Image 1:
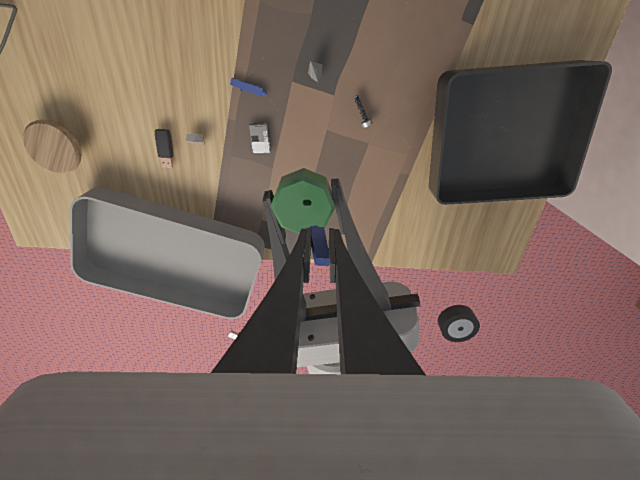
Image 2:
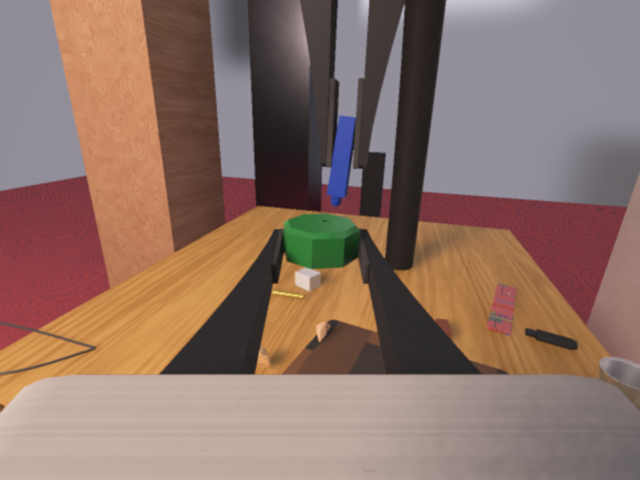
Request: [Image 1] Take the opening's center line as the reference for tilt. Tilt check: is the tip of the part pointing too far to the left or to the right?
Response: left

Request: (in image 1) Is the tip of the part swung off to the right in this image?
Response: No.

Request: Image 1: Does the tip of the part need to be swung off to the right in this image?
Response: Yes.

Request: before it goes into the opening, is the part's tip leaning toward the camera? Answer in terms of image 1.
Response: no

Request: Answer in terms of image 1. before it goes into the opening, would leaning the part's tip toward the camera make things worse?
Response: no

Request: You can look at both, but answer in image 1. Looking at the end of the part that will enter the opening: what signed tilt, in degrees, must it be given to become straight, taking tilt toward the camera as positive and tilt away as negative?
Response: 2°

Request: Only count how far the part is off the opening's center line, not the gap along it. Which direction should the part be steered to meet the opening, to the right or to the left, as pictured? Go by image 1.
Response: It should be steered to the left.

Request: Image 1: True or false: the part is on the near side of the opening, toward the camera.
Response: False
